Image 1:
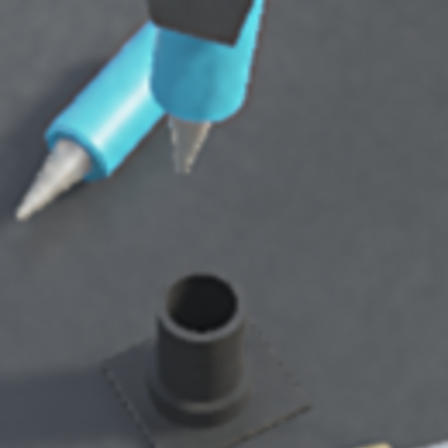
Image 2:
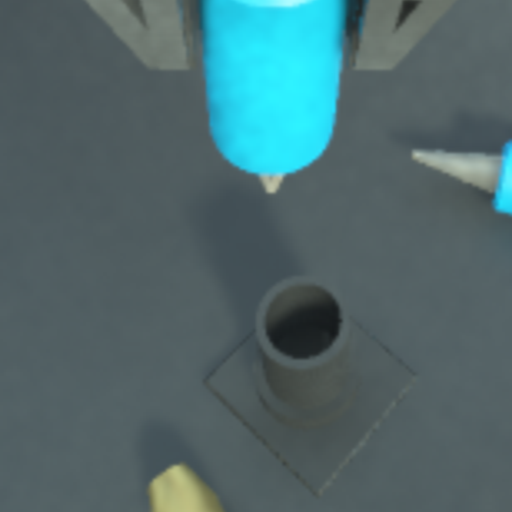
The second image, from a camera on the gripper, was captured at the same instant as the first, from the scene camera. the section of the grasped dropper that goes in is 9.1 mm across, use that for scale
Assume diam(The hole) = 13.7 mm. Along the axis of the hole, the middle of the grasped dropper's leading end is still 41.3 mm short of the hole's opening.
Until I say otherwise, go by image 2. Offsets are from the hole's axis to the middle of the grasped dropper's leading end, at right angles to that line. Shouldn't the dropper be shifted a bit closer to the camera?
Yes

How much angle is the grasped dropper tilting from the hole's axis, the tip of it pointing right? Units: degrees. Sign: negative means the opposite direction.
-3

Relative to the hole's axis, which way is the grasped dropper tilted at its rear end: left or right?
Right

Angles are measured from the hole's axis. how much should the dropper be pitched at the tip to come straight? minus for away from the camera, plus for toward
+6°

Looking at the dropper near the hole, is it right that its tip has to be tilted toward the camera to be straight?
Yes
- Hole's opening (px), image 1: (201, 303)
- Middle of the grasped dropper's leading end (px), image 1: (181, 171)
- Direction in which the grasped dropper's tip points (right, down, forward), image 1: [-0.12, 0.69, 0.71]
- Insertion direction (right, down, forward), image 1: [0.00, 0.67, 0.75]
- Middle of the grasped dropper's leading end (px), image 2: (271, 187)
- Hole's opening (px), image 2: (303, 320)
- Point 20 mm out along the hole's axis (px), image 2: (298, 270)
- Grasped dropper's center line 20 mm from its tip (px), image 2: (272, 121)
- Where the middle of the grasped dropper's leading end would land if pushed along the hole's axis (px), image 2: (286, 304)
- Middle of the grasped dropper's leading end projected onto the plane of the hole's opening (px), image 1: (181, 312)
